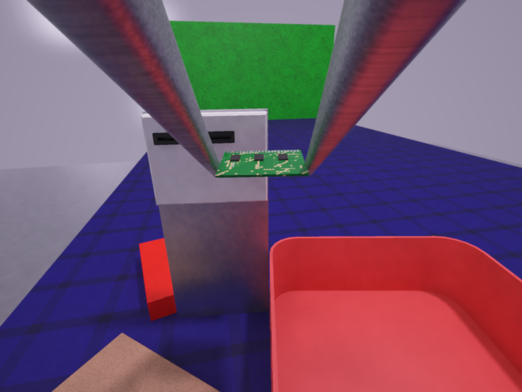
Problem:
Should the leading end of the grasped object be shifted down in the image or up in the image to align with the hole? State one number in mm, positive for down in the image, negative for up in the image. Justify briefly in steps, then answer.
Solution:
Leading end at (262, 151), hole at (194, 138)
Gap along the axis ≈ 16.8 mm
Pushed straight in, it lands at (260, 146)
Its miss has a component of 9.0 px down in the image
Scale that way ≈ 1.46 px/mm
Offset = 9.0 / 1.46 = 6.2 mm
Final answer: -6.2
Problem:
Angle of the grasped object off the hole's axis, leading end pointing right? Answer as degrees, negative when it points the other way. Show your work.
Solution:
Leading end at (262, 151)
30 mm back along its center line: (262, 169)
If it were straight, that would be at (267, 164)
The difference has a component of 4.9 px left
At about 1.85 px/mm, that's 4.9 / 1.85 = 2.6 mm
Its rear end leans asin(2.6 / 30) = 5° that way, so its leading end points right
Final answer: 5
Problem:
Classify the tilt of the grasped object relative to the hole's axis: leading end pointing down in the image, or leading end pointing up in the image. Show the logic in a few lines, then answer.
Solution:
Leading end at (262, 151)
30 mm back along its center line: (262, 169)
If it were straight, that would be at (267, 164)
The difference has a component of 4.8 px down in the image
At about 1.8 px/mm, that's 4.8 / 1.8 = 2.7 mm
Its rear end leans asin(2.7 / 30) = 5° that way, so its leading end points up in the image
Final answer: up
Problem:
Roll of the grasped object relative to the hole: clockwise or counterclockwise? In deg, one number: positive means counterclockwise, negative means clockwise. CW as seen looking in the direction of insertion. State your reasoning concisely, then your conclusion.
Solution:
Across its leading end, its midline runs from (226, 152) to (299, 150)
Matched to the hole, that would run from (226, 151) to (299, 151)
So it's rolled about 1° counterclockwise
Final answer: 1
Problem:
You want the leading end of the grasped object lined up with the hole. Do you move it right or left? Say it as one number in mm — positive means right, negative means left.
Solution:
-45.1
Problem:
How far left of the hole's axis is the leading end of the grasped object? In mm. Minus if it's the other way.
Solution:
-45.1
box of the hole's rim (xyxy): [157, 135, 230, 140]
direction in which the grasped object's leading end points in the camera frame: [0.02, -0.46, 0.89]
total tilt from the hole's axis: 7°
